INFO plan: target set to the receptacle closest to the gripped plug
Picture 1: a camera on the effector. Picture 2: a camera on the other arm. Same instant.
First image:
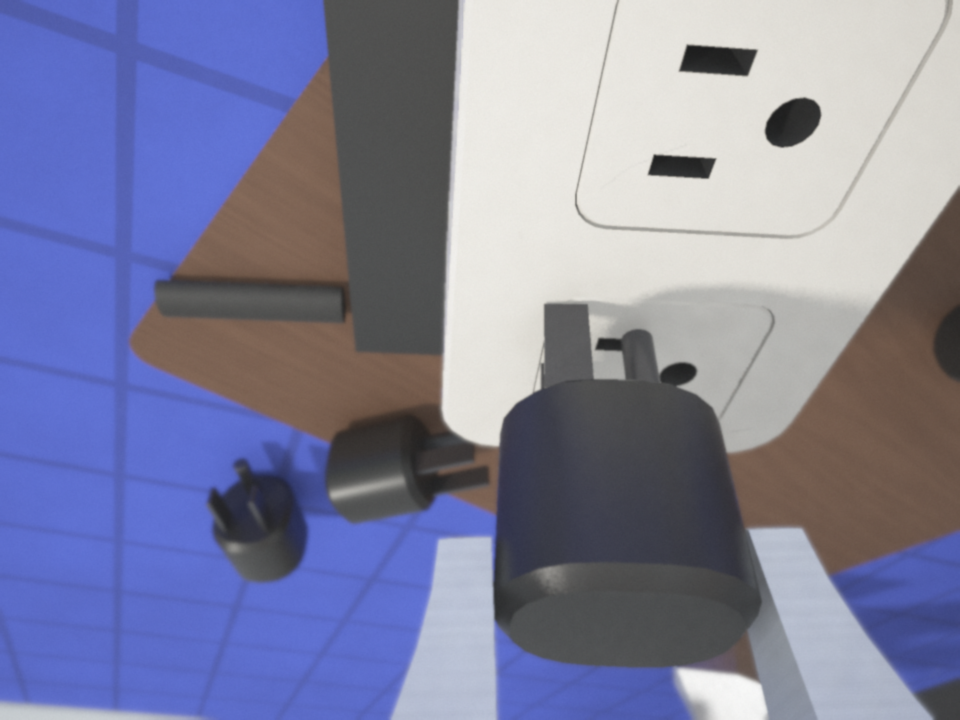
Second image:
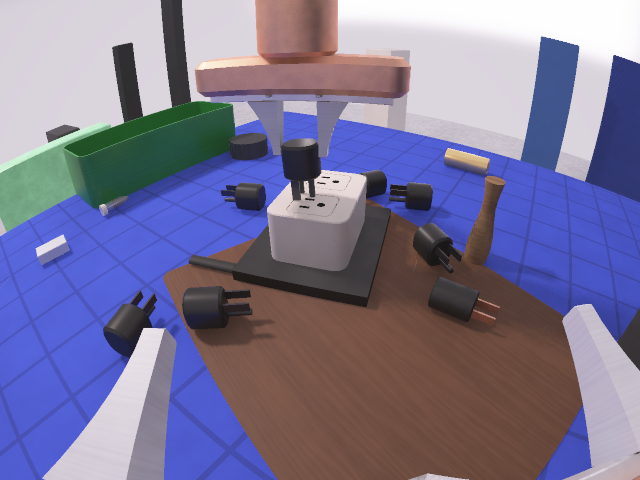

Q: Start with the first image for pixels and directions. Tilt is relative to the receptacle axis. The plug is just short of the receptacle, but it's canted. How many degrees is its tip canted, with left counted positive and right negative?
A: -4°

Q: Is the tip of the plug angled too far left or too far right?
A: Too far right

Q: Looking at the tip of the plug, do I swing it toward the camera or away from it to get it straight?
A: Toward

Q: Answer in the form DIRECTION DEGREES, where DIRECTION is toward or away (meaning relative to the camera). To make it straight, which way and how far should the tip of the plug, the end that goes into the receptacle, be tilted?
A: toward 2

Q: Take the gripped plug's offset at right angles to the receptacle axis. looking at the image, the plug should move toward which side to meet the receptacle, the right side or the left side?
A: the right side

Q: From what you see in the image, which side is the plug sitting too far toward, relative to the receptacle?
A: The left

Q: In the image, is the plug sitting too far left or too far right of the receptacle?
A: Left

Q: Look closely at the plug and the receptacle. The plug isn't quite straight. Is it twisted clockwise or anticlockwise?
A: anticlockwise

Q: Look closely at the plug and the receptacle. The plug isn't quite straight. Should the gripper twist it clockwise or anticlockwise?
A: clockwise

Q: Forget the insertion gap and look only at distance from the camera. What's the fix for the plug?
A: Move it away from the camera.

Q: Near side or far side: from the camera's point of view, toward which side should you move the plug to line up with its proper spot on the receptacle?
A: Far side

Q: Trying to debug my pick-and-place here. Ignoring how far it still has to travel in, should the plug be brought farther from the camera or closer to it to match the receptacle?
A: Farther
